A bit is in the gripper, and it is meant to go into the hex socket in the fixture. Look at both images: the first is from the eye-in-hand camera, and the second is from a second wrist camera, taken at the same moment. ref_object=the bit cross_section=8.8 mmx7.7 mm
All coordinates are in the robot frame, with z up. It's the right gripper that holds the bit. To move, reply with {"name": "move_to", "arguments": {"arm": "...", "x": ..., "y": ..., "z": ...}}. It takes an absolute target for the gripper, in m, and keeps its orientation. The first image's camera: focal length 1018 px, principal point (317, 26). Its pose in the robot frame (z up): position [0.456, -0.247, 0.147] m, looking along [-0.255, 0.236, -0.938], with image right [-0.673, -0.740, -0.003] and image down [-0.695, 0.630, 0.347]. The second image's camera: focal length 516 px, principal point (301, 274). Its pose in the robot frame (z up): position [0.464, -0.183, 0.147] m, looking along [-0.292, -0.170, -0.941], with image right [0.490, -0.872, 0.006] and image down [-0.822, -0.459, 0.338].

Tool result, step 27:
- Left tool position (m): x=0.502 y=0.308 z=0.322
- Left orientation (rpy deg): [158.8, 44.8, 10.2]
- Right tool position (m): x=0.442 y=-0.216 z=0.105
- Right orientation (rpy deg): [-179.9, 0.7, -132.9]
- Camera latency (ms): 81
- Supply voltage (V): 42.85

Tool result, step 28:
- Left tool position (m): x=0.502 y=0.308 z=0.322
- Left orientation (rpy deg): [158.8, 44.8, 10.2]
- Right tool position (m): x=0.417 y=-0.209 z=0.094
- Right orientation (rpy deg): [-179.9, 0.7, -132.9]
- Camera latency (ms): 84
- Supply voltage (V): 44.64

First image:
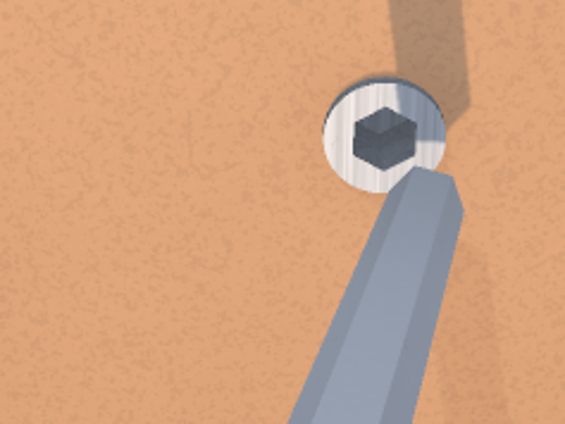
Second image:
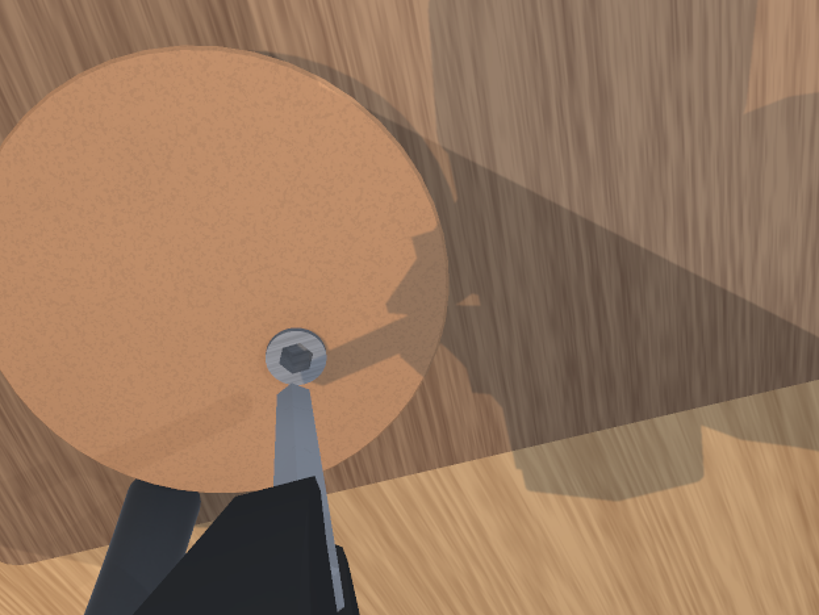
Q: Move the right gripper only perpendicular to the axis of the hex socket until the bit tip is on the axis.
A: {"name": "move_to", "arguments": {"arm": "right", "x": 0.421, "y": -0.207, "z": 0.094}}
